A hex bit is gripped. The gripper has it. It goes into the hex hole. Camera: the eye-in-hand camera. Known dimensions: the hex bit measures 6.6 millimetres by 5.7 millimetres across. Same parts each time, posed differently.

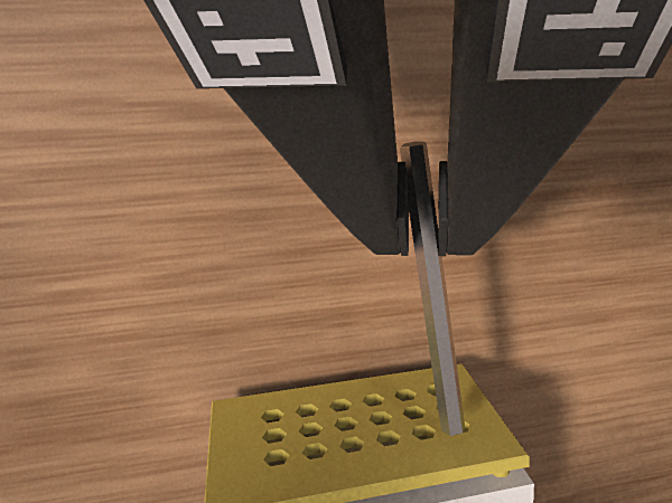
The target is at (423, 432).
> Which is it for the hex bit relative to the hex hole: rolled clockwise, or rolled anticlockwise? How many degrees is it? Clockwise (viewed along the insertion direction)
Clockwise, 2.5°
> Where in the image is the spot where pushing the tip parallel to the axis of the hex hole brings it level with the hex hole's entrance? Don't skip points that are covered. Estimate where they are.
(453, 444)

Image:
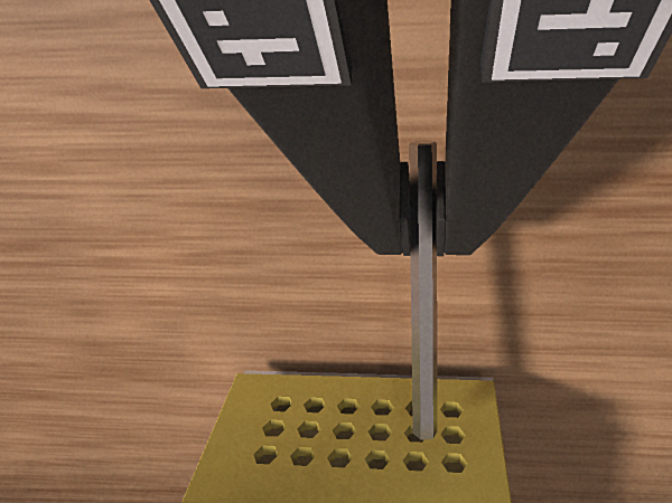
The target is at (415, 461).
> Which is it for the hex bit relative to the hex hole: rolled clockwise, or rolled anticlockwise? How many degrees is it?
Anticlockwise, 10.3°
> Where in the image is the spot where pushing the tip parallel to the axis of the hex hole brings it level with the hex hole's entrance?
(425, 450)

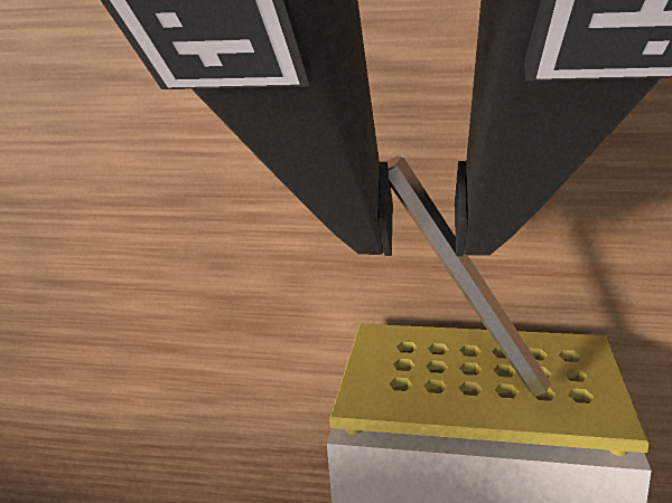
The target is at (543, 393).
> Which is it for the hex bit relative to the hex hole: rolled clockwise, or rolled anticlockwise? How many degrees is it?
Anticlockwise, 1.3°
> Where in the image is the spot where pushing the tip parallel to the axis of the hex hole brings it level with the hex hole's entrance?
(539, 401)

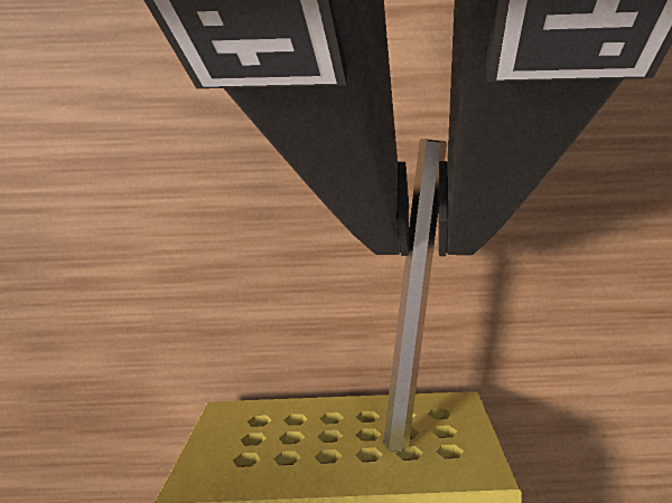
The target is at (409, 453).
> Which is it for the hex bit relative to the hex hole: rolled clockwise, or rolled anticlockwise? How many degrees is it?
Clockwise, 6.8°
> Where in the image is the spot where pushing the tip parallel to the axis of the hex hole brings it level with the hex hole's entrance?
(395, 448)

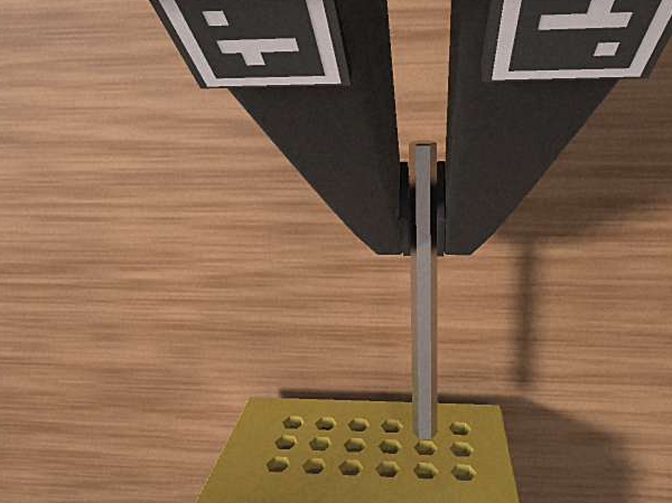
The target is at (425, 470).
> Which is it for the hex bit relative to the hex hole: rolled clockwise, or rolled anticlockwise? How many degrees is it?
0.0°
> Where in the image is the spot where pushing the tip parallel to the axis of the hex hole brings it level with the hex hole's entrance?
(425, 470)

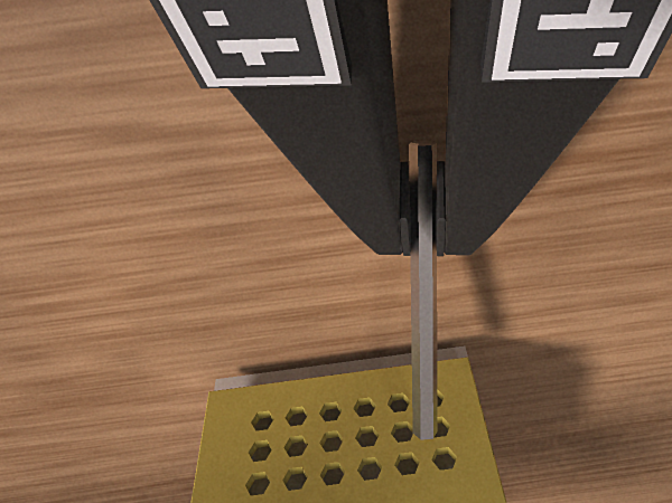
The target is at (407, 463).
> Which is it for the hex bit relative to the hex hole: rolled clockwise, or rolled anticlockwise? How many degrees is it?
Anticlockwise, 1.7°
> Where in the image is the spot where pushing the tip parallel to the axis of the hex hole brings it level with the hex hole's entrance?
(426, 450)

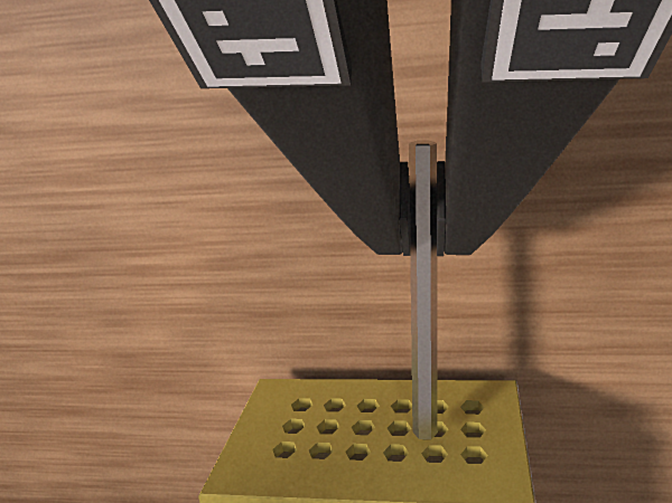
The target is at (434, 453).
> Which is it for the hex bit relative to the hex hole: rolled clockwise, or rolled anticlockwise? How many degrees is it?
Anticlockwise, 2.9°
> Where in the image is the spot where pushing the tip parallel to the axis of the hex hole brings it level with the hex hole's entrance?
(425, 443)

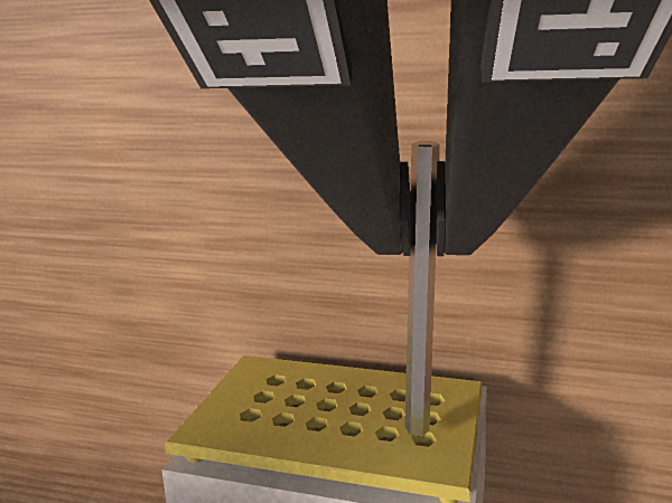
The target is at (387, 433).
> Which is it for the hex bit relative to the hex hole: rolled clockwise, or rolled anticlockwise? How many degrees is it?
Anticlockwise, 5.9°
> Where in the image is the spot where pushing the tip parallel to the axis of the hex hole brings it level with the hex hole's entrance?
(417, 439)
